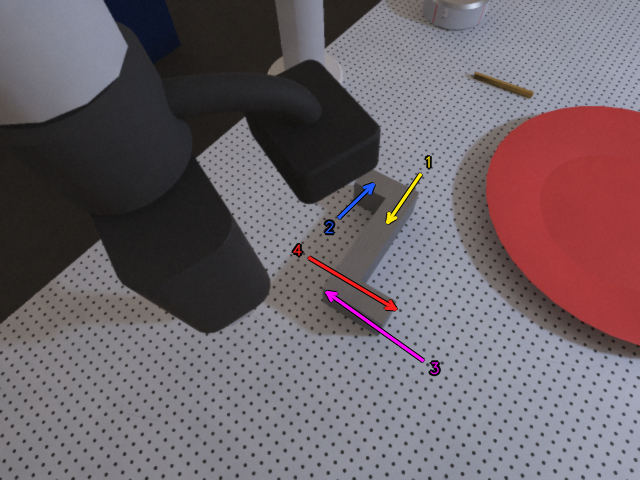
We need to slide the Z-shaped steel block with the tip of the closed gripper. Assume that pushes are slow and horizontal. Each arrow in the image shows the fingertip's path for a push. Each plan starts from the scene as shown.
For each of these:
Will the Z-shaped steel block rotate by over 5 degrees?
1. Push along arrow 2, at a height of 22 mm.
Yes
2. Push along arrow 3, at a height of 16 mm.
Yes
